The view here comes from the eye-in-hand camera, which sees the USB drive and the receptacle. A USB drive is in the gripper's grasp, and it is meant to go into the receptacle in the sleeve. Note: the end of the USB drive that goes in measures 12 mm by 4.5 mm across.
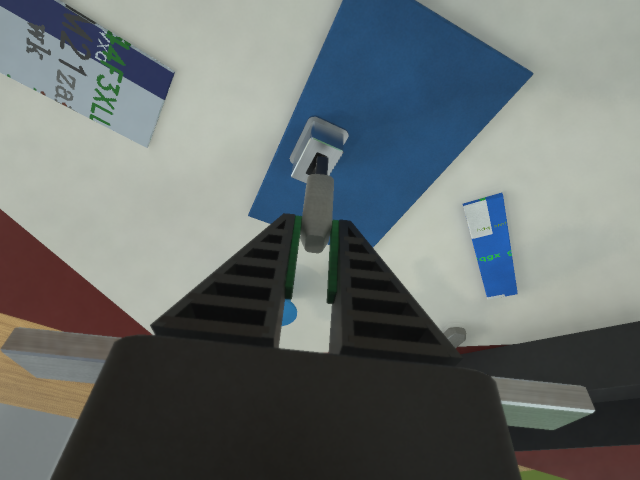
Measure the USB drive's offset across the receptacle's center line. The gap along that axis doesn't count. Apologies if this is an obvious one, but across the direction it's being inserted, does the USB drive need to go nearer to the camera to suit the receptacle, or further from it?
further

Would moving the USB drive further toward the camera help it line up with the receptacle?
No

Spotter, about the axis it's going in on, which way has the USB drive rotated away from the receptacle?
Counterclockwise

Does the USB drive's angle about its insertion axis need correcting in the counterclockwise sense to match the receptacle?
No.

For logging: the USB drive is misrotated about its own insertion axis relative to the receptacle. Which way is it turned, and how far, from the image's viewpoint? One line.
counterclockwise 19 degrees

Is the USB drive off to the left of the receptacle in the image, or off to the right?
It's off to the right.

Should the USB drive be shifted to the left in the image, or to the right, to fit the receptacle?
It should be shifted to the left.
